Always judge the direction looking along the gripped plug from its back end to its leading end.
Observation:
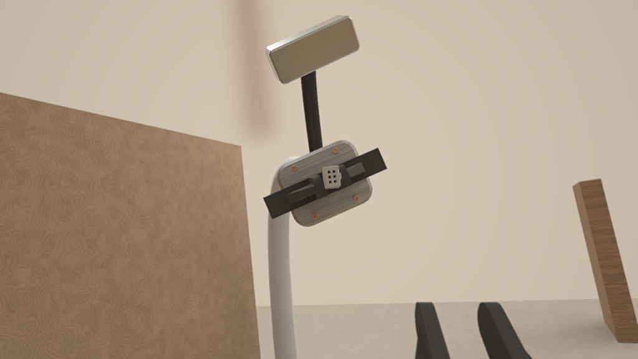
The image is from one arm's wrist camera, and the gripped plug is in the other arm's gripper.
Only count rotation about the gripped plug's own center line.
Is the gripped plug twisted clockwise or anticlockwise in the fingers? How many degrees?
anticlockwise, 17°
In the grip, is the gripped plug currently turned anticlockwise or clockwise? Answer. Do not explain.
anticlockwise
